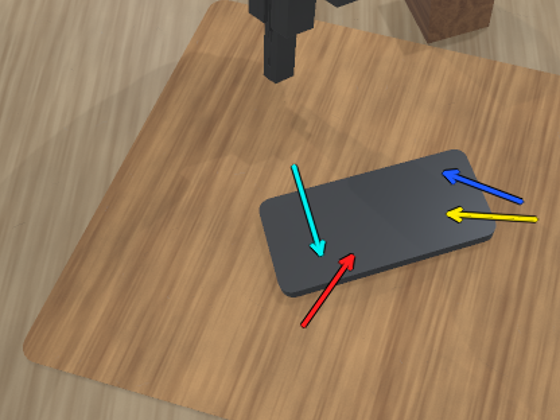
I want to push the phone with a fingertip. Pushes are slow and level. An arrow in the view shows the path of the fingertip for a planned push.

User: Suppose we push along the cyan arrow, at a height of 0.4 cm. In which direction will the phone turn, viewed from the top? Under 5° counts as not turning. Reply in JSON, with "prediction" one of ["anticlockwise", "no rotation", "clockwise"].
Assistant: {"prediction": "anticlockwise"}
